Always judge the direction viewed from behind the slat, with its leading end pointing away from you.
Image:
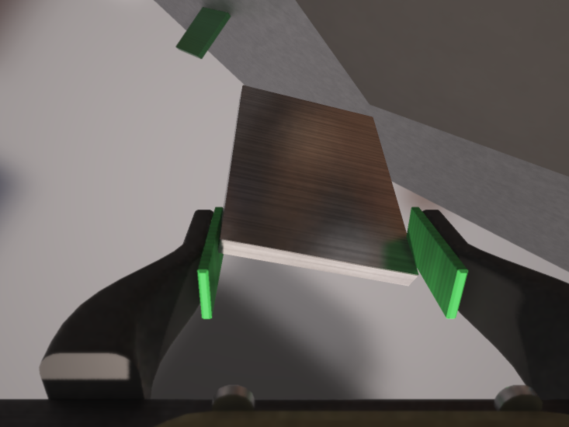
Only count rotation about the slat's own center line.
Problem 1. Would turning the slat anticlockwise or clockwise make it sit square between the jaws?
anticlockwise
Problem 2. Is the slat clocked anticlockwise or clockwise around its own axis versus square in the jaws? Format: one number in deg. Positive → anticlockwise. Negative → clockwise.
-15
